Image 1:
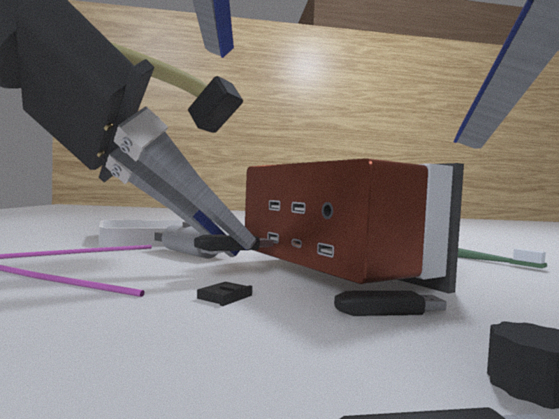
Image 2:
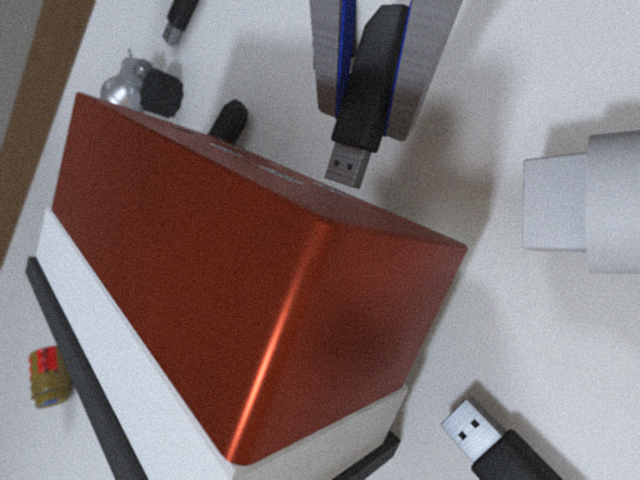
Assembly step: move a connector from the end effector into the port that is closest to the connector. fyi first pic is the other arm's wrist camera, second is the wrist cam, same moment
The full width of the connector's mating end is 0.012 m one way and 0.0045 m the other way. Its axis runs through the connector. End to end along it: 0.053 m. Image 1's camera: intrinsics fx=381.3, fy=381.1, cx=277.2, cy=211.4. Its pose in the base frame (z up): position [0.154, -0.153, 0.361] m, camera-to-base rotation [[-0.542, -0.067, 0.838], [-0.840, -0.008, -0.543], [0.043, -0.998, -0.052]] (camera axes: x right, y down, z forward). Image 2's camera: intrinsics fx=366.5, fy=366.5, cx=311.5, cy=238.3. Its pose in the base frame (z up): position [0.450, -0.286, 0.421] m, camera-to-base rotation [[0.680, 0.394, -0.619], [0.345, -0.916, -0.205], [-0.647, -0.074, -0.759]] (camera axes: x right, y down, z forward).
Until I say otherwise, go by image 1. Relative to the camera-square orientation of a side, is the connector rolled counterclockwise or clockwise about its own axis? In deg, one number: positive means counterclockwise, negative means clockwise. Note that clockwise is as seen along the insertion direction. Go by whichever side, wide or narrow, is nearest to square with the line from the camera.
-6
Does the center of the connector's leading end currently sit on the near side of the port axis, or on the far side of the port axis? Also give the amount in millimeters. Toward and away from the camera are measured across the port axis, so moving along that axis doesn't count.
far side, 1 mm
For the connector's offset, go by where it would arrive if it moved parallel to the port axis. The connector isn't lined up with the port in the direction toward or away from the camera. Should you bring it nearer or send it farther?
Nearer
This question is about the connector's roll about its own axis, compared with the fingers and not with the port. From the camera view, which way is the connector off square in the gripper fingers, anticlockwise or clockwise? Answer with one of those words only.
clockwise
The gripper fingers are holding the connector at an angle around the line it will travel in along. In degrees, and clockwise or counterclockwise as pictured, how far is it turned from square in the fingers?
20 degrees, clockwise
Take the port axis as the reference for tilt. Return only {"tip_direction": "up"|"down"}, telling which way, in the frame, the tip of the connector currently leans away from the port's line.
{"tip_direction": "down"}
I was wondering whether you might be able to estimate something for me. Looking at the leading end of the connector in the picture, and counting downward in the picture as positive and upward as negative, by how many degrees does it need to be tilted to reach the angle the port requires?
-2°
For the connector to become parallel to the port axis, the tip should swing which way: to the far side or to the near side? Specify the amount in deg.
near side, 3 deg
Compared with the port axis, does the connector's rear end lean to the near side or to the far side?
near side
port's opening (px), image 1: (272, 237)
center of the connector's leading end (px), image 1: (268, 242)
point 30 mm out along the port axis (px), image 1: (233, 239)
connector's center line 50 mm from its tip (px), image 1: (201, 242)
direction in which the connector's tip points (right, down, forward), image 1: [0.81, 0.04, 0.58]
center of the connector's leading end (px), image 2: (341, 183)
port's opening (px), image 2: (330, 189)
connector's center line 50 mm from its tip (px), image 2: (393, 19)
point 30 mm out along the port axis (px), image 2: (366, 95)
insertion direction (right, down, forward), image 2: [-0.34, 0.92, 0.20]
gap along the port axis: 3 mm
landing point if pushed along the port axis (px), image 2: (338, 191)
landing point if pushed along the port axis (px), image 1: (272, 242)
